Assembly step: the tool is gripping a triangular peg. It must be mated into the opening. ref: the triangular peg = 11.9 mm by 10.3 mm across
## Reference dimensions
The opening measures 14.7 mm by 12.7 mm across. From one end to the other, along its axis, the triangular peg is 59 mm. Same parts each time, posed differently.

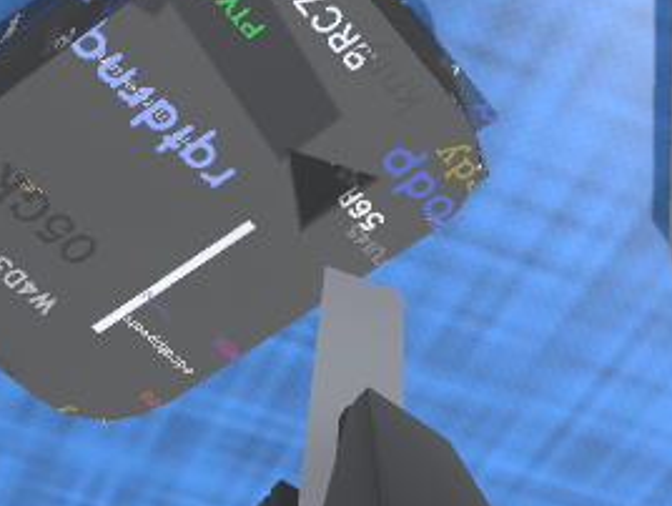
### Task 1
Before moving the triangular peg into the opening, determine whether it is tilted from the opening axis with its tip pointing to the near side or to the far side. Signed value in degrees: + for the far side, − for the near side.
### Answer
+10
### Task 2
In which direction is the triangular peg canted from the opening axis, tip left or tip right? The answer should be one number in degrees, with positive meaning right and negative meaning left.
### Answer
+6
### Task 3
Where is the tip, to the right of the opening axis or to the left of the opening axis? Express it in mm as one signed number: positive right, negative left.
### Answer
+2.4
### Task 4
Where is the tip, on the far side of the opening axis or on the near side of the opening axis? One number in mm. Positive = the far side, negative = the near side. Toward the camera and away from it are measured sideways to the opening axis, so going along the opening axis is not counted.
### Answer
+4.1
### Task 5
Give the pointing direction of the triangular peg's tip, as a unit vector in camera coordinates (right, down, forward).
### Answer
[0.00, -0.41, 0.91]

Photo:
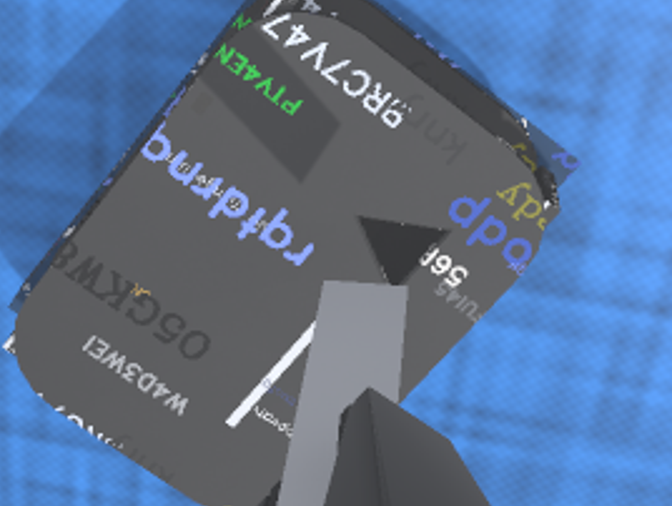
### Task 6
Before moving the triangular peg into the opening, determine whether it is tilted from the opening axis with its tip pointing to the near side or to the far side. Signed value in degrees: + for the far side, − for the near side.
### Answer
-1
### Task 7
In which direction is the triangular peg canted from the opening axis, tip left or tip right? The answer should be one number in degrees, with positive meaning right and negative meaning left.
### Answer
0
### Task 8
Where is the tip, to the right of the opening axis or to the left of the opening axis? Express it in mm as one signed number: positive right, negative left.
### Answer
-4.1
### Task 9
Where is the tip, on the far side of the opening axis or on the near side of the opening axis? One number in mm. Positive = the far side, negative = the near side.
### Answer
-3.3
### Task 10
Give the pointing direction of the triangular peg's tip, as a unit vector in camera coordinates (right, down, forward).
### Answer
[0.04, -0.41, 0.91]

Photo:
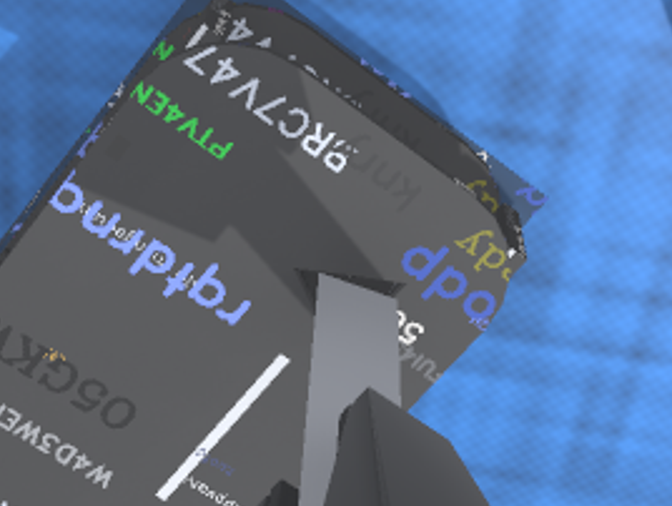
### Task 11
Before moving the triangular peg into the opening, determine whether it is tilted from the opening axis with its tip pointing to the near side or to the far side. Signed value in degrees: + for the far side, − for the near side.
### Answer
+1
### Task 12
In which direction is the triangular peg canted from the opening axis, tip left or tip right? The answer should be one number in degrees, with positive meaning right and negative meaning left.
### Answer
-1
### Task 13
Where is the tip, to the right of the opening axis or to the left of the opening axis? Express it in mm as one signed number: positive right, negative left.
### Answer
+0.5
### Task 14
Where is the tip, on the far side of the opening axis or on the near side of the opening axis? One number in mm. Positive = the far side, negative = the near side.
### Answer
-0.6
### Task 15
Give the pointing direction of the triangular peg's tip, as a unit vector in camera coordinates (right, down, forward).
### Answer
[-0.02, -0.39, 0.92]

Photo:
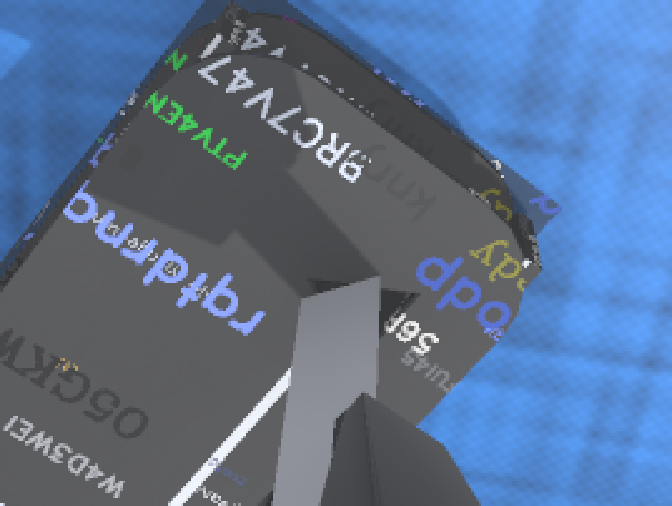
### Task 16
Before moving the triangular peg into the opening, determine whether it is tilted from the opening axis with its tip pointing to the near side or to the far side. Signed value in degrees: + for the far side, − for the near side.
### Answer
0
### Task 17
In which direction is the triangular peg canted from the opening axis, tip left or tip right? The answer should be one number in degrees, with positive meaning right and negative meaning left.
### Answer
0
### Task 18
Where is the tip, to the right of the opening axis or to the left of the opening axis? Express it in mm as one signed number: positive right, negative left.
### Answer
-1.7
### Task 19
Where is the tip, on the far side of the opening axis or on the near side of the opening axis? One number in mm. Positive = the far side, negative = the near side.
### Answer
-1.1
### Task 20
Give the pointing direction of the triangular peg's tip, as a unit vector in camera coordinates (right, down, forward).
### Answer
[0.00, -0.41, 0.91]

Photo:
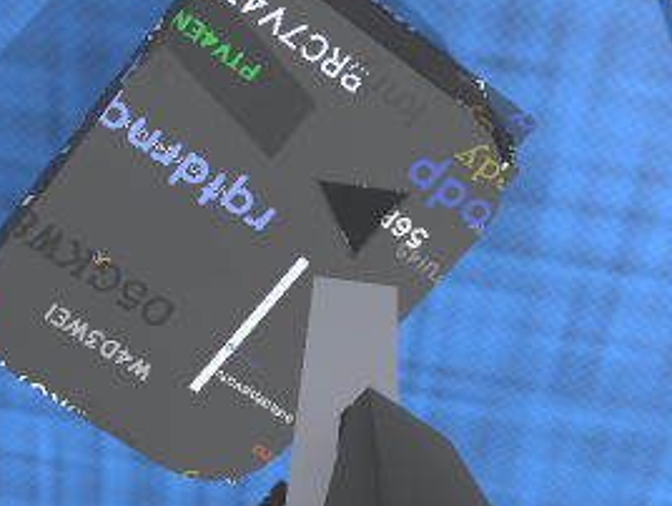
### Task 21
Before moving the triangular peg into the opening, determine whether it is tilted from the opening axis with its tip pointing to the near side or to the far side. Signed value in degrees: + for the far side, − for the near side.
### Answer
0
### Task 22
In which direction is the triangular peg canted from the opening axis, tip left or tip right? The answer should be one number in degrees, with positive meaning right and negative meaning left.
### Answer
0
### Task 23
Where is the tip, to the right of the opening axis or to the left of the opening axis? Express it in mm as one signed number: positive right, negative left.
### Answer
0.0
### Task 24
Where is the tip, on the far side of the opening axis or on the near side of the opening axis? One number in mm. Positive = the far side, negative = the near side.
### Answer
0.0
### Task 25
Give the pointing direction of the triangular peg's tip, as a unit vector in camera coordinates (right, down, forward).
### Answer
[0.00, -0.41, 0.91]

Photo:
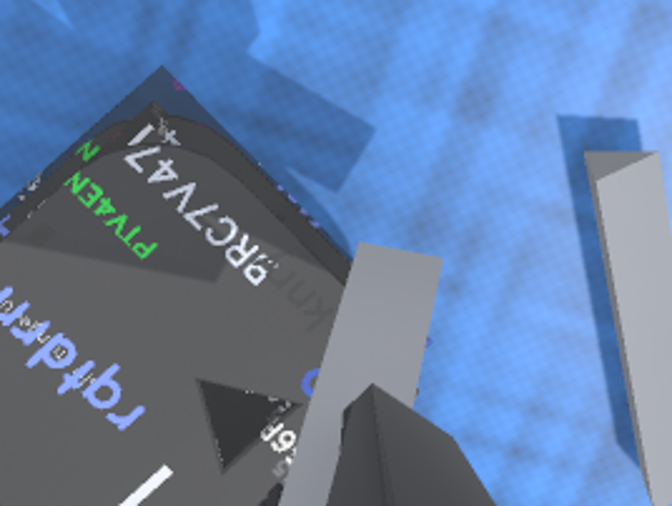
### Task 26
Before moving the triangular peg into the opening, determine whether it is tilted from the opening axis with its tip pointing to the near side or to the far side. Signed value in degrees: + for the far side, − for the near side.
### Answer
-12
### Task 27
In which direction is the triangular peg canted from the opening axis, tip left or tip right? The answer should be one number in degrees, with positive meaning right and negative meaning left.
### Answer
+18
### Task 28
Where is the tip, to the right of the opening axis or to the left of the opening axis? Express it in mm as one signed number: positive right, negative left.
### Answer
+26.3
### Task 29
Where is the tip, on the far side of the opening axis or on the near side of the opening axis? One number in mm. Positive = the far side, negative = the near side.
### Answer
-18.8
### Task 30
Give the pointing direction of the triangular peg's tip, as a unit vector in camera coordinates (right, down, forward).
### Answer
[0.14, -0.51, 0.85]

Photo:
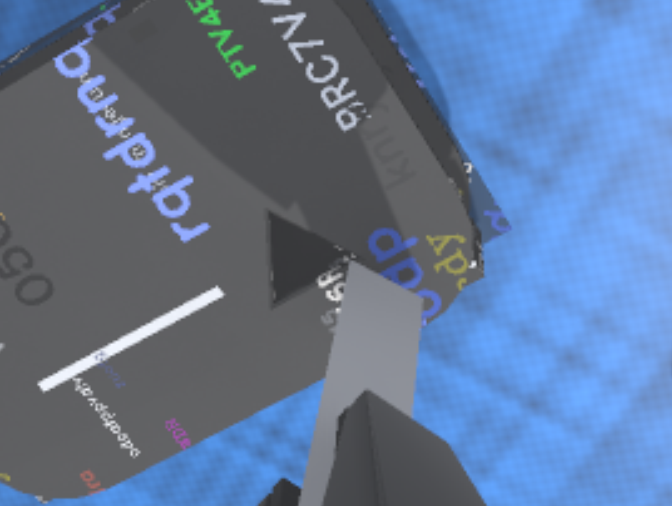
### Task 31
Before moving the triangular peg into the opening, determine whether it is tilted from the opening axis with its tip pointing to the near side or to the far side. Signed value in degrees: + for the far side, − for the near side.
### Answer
-2
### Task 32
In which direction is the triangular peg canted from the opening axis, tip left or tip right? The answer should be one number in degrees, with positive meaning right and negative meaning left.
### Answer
+2
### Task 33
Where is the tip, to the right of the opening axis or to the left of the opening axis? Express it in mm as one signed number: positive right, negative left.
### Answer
+11.3
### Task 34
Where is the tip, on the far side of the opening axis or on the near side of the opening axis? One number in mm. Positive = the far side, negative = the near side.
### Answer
+2.7
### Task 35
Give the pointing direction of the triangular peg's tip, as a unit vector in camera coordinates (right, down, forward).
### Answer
[0.06, -0.41, 0.91]

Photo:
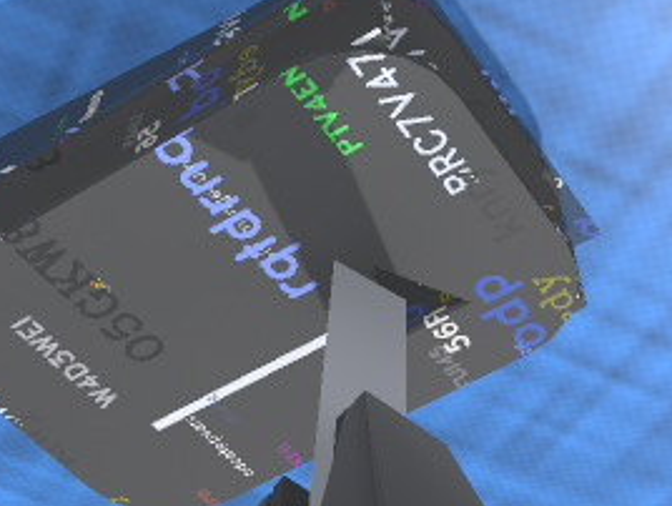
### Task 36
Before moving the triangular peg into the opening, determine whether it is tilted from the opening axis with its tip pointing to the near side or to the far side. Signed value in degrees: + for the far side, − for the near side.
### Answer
+11
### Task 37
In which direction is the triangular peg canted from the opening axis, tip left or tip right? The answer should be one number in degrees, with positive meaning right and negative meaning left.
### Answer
+2
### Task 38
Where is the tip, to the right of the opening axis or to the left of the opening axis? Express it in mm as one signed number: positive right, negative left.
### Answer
-7.2
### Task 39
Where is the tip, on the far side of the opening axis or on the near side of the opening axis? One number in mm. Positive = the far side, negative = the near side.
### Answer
-3.5
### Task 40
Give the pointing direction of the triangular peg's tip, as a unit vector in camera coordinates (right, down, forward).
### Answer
[0.00, -0.41, 0.91]
